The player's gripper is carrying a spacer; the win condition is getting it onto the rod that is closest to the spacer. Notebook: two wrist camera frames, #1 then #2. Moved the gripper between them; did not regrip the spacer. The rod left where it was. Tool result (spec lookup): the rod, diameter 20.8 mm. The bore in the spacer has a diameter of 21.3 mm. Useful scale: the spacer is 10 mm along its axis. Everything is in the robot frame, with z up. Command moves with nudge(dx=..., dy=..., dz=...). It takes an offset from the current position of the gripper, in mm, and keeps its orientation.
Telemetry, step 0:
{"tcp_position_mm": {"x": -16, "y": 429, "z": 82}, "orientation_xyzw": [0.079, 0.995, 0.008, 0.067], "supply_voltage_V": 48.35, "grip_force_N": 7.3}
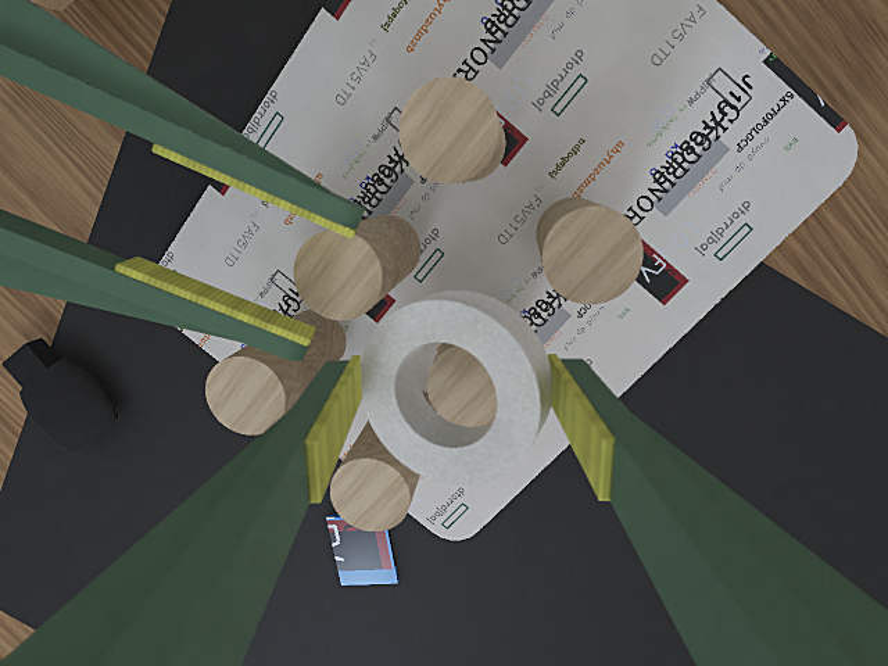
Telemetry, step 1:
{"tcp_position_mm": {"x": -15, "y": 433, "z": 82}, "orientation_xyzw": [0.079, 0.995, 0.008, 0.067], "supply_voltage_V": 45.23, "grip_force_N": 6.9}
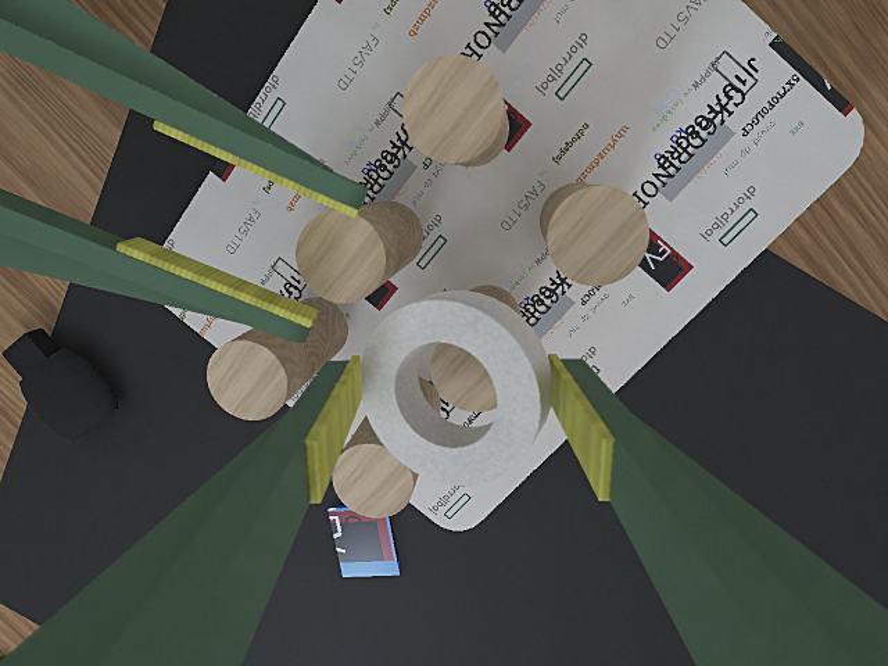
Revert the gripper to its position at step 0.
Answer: nudge(dx=-1, dy=-4, dz=0)
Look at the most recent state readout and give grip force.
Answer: 6.9 N
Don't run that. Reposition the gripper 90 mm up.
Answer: nudge(dx=0, dy=0, dz=90)
